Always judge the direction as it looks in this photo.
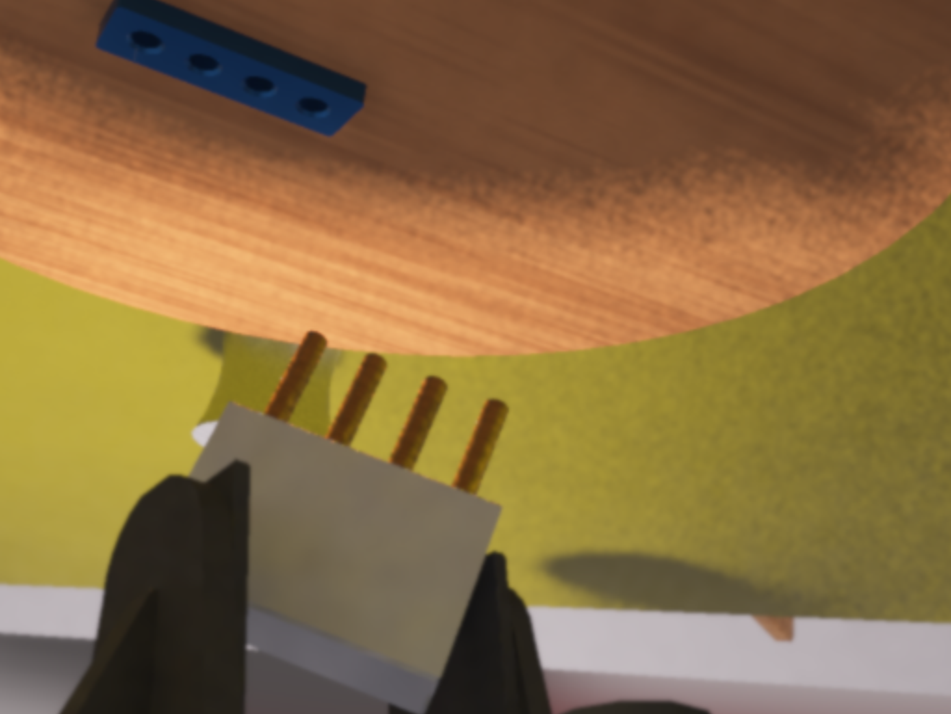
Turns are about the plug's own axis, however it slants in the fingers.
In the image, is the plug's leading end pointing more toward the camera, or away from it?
Away

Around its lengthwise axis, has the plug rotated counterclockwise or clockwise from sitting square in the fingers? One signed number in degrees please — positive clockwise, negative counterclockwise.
-33
